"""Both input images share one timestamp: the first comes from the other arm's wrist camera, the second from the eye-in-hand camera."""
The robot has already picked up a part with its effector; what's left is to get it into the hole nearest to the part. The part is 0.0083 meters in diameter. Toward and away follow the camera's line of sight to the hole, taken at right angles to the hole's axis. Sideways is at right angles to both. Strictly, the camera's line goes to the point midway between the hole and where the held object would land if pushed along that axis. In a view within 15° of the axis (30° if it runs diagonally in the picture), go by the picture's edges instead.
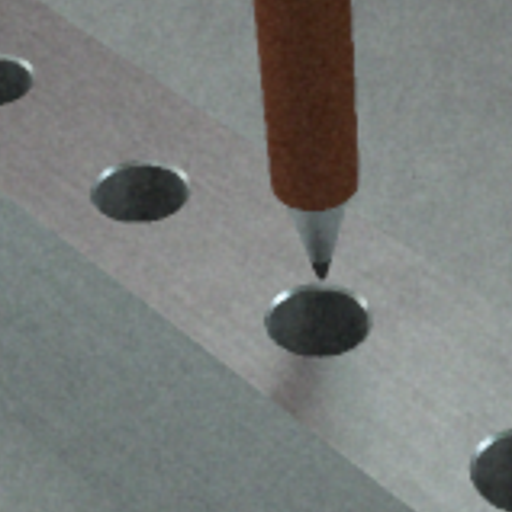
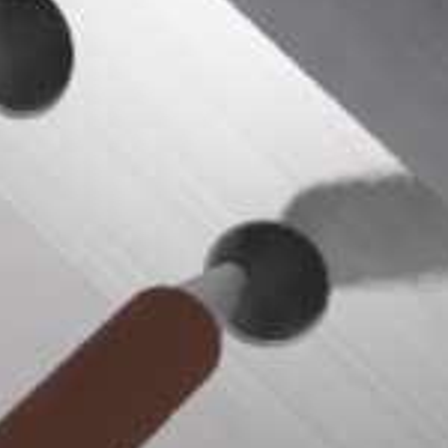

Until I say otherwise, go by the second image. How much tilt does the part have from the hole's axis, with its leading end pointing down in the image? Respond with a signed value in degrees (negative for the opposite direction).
-1

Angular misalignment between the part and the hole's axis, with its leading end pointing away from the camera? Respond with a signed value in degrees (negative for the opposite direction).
-3

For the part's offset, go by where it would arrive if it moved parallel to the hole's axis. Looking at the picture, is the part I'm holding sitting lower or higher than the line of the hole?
higher

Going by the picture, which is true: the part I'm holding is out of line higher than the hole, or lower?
higher

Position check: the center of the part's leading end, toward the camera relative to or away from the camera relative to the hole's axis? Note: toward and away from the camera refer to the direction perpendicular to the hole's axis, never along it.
Toward
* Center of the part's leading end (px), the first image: (321, 277)
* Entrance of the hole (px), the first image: (318, 319)
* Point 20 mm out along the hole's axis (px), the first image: (315, 160)
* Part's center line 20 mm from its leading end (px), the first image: (310, 121)
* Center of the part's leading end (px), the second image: (250, 259)
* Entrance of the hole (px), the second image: (264, 285)
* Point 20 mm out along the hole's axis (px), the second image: (146, 401)
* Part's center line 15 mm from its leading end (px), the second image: (154, 353)
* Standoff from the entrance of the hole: 2.7 mm
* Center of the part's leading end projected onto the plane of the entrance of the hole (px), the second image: (264, 245)
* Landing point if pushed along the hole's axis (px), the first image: (322, 297)
